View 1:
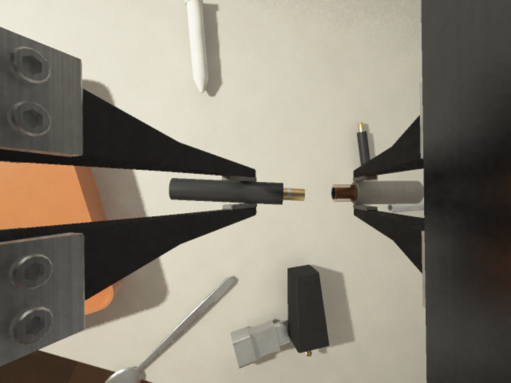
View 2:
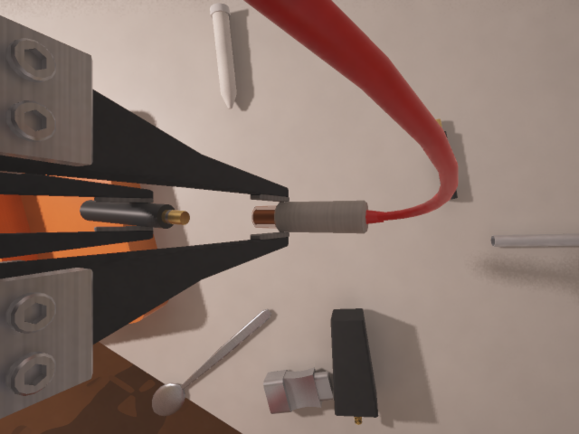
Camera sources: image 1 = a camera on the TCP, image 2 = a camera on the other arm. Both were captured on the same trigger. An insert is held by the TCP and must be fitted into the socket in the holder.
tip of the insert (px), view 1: (304, 194)
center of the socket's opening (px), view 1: (333, 193)
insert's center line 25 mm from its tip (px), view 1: (247, 192)
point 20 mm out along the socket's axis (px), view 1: (295, 193)
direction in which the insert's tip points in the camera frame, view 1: [1.00, 0.05, -0.02]
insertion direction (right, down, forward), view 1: [1.00, -0.01, 0.06]
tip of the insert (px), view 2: (185, 218)
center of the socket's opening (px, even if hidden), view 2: (256, 216)
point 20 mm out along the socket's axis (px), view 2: (215, 216)
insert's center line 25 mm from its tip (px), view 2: (139, 214)
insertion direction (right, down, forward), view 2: [0.93, 0.00, -0.37]
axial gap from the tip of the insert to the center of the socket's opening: 0.0201 m
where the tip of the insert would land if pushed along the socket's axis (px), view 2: (230, 218)
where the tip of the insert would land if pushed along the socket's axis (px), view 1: (348, 194)

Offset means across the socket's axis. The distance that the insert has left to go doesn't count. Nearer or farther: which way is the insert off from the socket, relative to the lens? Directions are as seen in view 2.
Nearer

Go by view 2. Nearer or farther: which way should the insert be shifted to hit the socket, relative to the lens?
Farther

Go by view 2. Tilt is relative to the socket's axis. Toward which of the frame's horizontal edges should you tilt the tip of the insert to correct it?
Toward the top edge

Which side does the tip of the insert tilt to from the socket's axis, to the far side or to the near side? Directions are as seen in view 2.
near side

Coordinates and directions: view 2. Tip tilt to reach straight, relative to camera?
5° away from the camera.

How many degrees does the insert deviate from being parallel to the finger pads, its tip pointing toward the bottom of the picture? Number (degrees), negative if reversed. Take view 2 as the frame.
3

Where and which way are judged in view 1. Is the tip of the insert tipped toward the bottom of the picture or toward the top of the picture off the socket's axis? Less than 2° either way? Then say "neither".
down
